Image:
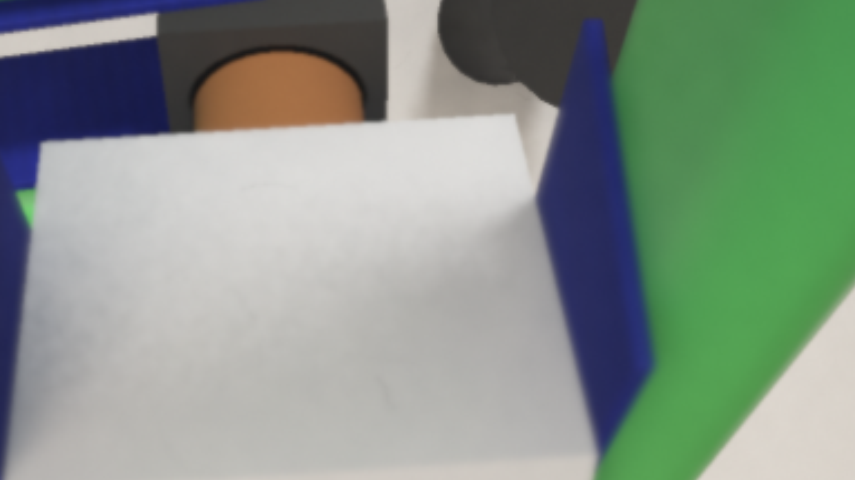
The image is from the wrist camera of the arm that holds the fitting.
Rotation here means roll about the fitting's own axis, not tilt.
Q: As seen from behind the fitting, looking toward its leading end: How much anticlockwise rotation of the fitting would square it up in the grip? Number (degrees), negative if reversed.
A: 0
